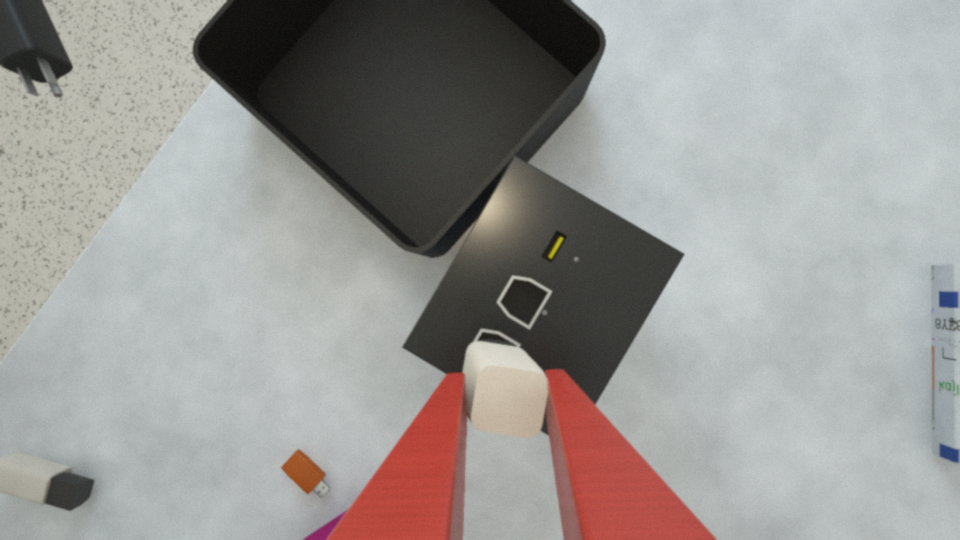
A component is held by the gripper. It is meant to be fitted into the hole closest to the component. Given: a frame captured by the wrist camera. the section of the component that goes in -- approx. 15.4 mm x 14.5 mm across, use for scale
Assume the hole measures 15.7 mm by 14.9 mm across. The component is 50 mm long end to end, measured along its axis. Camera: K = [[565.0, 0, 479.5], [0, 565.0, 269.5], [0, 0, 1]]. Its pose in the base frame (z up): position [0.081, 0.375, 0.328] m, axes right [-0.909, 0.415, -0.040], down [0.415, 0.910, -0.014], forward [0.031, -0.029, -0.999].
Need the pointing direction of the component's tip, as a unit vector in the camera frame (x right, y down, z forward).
[-0.10, -0.04, 0.99]
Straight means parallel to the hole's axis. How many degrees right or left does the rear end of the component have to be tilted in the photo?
8° left.
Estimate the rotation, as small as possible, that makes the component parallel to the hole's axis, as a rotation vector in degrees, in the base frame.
[6, 6, 0]
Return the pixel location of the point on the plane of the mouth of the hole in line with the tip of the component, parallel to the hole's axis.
(490, 347)
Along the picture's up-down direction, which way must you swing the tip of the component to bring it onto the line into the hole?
Downward
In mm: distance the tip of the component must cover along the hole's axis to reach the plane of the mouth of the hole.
Hard to tell when looking along the axis: about 26 to 50 mm. A look from the side would settle it.
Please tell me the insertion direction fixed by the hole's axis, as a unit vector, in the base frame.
[0.00, 0.00, -1.00]
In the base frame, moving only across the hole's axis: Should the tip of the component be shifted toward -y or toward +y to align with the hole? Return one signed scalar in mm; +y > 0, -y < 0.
1.9
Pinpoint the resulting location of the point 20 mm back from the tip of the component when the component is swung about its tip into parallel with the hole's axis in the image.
(486, 371)
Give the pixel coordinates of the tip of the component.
(487, 361)
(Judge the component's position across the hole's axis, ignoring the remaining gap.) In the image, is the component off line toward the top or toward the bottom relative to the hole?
Toward the top
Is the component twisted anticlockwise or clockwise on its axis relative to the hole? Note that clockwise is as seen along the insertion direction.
anticlockwise
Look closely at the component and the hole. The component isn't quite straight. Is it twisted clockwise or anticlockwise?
anticlockwise
